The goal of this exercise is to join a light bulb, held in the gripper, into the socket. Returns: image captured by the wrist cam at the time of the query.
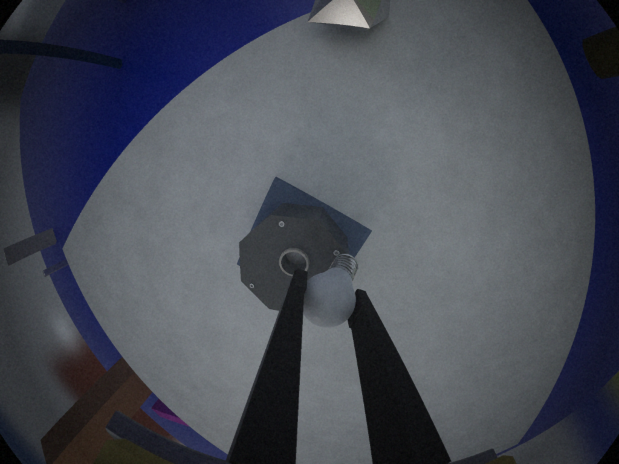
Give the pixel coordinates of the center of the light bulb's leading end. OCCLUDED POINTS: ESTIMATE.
(346, 263)
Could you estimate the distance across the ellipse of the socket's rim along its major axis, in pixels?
26
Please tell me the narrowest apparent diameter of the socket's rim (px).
22
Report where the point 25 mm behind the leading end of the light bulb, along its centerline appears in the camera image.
(334, 287)
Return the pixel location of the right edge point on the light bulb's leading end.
(357, 267)
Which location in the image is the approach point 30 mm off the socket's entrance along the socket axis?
(285, 286)
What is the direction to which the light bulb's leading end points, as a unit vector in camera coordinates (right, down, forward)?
[0.41, -0.44, 0.80]
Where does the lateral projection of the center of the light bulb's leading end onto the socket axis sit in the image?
(291, 268)
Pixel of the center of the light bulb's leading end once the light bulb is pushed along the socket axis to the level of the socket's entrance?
(346, 258)
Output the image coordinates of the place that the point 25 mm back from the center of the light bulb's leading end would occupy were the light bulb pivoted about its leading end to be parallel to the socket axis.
(348, 283)
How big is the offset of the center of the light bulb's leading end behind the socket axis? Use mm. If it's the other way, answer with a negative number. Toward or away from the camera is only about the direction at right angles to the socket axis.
-10.2
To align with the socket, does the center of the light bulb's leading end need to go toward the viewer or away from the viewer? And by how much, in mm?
10.2 mm away
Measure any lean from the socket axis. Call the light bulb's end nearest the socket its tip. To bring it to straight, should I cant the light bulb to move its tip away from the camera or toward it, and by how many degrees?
Tip away from the camera, 11.2°
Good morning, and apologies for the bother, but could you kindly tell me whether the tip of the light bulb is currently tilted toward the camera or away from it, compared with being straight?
Toward
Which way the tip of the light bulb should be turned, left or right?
It should be turned to the left.
